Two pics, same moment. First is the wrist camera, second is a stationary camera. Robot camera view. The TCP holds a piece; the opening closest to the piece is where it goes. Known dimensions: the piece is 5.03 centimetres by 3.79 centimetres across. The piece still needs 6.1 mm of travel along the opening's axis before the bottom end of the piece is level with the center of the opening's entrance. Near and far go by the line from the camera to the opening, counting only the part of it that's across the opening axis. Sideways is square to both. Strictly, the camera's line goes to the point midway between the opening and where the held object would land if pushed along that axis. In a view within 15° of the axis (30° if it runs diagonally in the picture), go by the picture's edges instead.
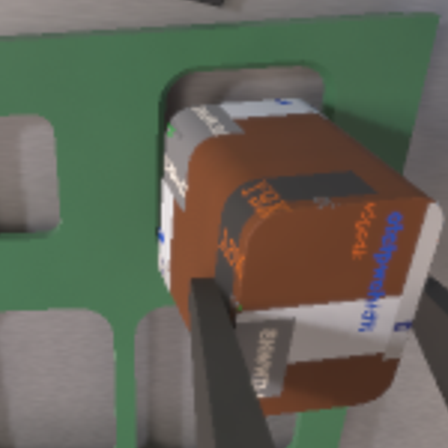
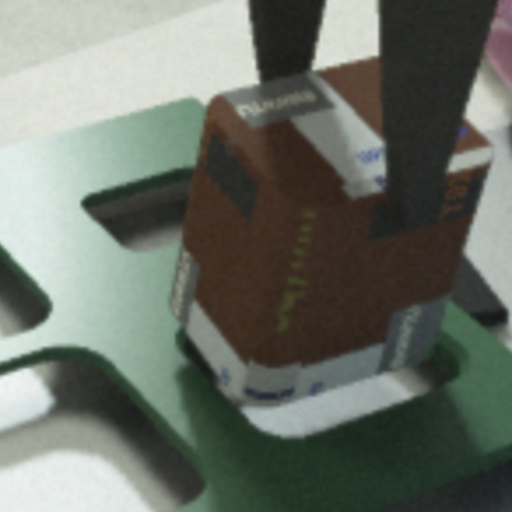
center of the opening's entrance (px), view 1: [240, 170]
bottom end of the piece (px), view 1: [232, 195]
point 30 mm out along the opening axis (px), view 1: [264, 225]
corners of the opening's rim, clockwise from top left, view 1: [166, 76], [333, 66], [303, 252], [162, 257]
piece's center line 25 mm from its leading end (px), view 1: [267, 242]
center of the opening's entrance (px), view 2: [321, 349]
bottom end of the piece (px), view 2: [300, 324]
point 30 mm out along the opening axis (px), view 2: [333, 235]
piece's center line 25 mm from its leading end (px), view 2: [321, 240]
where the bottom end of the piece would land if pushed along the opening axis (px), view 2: [298, 347]
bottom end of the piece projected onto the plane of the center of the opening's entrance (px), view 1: [228, 185]
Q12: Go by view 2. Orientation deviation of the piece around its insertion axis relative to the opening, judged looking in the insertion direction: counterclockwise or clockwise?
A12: clockwise
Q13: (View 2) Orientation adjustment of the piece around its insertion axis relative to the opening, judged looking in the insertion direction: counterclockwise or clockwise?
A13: counterclockwise
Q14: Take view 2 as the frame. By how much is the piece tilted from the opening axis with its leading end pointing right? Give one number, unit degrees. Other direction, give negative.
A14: -6
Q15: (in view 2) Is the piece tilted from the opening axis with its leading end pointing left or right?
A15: left
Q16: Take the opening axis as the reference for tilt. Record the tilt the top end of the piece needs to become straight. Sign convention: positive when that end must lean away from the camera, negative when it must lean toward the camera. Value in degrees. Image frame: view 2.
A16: 7°
